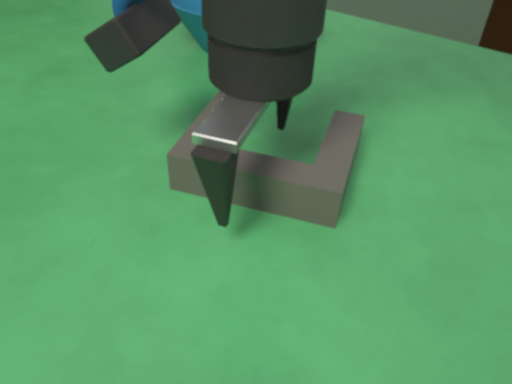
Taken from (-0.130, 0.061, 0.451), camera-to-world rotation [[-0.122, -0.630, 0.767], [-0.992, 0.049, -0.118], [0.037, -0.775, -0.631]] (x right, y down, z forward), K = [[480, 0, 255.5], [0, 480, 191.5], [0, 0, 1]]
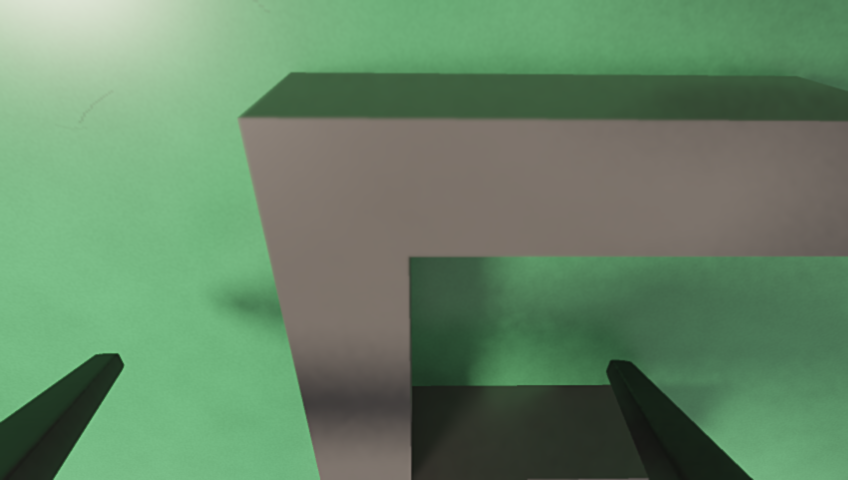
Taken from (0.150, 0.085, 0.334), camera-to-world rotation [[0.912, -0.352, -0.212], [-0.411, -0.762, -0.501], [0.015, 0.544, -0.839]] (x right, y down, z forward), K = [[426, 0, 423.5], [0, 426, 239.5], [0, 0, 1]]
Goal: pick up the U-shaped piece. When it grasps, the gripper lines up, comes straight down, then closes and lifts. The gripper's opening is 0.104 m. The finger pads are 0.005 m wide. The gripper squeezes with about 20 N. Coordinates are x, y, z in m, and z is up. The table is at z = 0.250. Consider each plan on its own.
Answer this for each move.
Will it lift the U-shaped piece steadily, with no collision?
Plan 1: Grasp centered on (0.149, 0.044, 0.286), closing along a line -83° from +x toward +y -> No
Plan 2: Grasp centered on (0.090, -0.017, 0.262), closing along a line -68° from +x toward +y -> No
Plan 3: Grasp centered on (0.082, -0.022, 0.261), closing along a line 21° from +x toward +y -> Yes
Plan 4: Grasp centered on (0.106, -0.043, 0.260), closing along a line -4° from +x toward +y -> No
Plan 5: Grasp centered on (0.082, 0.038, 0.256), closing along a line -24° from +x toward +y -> Yes
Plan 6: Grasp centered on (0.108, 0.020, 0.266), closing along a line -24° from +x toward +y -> Yes
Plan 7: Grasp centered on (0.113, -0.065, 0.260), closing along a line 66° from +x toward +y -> Yes
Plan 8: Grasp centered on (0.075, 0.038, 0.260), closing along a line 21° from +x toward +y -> No
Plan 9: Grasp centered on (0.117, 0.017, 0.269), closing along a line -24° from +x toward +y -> Yes
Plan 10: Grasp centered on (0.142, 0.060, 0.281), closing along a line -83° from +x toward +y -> No
